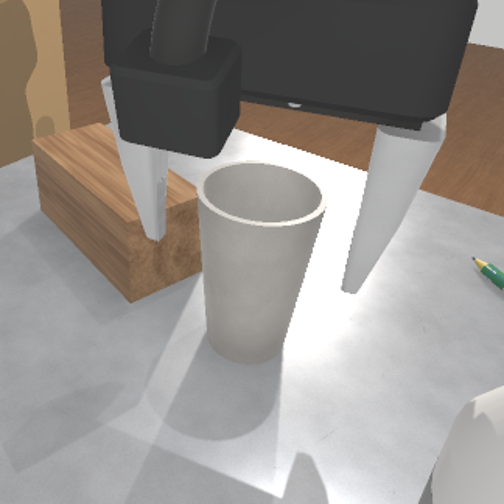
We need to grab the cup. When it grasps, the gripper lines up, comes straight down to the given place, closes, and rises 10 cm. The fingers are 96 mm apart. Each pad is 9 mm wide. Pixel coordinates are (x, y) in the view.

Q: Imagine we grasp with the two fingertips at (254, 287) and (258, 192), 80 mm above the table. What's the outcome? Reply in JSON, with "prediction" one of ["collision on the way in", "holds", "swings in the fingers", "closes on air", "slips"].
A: {"prediction": "holds"}
